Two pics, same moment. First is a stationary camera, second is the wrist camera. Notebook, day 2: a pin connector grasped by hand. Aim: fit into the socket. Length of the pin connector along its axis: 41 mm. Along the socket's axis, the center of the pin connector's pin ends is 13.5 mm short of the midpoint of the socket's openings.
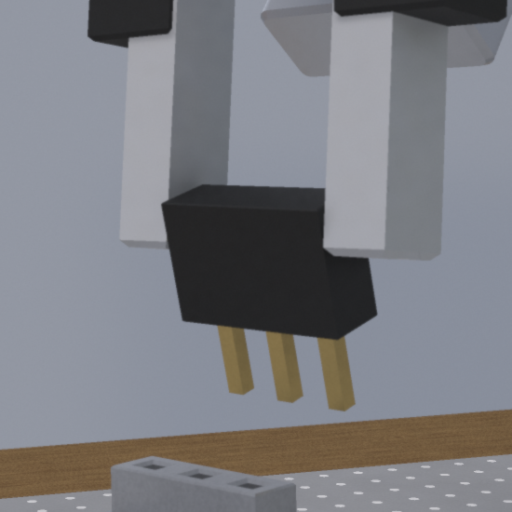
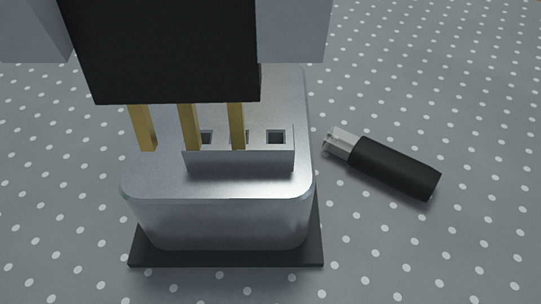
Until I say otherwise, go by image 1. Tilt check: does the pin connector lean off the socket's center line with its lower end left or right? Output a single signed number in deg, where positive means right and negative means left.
8

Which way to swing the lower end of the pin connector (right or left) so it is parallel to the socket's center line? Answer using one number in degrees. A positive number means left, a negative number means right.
8
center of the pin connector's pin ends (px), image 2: [194, 146]
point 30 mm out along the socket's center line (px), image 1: [196, 318]
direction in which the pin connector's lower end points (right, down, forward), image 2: [0.02, 0.80, 0.60]
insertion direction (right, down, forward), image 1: [0.02, 1.00, 0.01]
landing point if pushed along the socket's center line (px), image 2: [202, 176]

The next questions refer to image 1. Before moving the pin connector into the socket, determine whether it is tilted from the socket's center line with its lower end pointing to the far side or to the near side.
far side

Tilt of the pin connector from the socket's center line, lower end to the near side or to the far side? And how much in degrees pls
far side, 12°
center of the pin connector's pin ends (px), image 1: [290, 398]

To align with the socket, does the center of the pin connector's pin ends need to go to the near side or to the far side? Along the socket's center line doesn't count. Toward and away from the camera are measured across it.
near side
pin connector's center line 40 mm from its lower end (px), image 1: [257, 201]
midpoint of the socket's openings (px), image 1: [200, 473]
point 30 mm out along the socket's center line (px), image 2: [229, 59]
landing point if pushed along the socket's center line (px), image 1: [291, 467]
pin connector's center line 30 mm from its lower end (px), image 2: [172, 33]
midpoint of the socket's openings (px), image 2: [239, 136]
